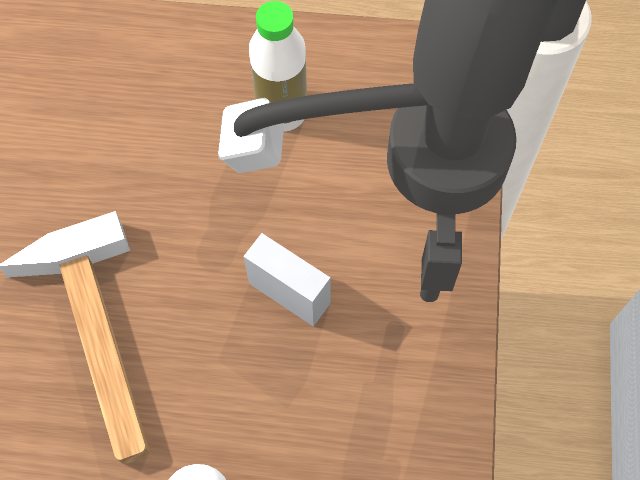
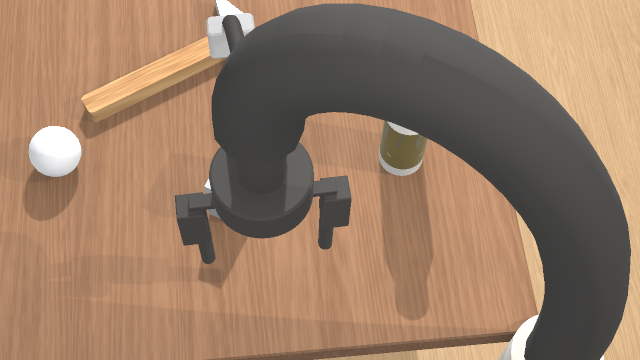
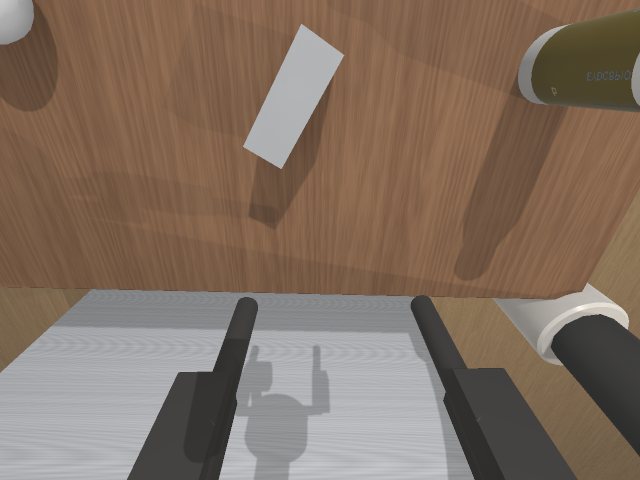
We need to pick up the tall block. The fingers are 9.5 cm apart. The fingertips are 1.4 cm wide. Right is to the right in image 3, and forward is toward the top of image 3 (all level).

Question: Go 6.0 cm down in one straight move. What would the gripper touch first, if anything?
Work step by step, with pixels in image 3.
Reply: Path of the gripper's tip: (334, 303) to (330, 255)
Height above the table: 9.7 cm to 3.7 cm
Nothing is in the way.
Answer: Nothing
